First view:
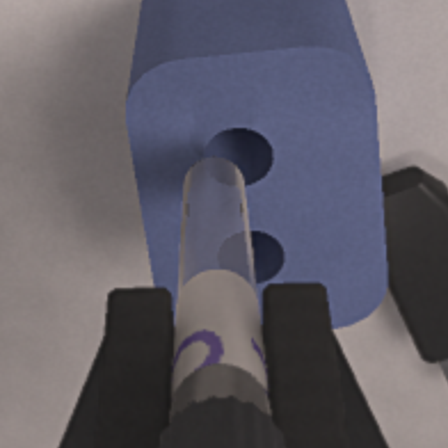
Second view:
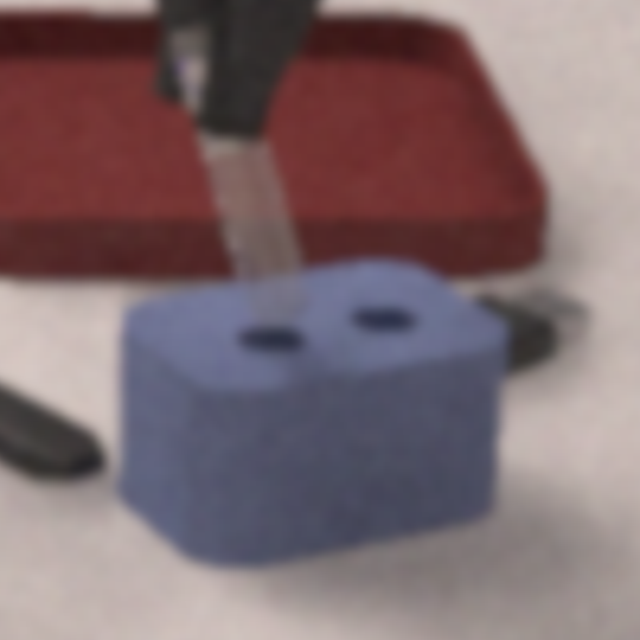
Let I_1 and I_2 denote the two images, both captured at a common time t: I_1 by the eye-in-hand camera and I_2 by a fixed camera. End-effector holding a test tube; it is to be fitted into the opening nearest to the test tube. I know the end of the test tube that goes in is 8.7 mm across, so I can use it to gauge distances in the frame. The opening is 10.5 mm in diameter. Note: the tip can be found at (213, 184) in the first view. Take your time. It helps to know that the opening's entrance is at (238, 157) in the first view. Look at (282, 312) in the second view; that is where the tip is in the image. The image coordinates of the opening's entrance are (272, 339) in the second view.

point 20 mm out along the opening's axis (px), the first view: (245, 271)
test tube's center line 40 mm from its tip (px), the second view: (212, 66)
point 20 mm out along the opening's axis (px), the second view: (277, 210)
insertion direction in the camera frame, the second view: [-0.08, 0.92, 0.40]
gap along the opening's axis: 5.7 mm
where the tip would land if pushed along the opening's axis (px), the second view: (280, 349)
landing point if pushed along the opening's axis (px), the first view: (213, 156)

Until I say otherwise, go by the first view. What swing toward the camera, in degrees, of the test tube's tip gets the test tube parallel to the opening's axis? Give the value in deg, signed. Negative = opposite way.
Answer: 17

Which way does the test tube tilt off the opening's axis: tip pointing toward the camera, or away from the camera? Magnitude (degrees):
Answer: away, 17 degrees

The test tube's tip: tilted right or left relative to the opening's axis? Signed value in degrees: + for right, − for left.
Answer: -1

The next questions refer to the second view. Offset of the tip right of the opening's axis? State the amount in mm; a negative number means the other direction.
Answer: 1.2

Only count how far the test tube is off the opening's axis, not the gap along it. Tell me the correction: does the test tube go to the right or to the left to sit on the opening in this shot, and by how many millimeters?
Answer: To the left, 1.2 millimeters
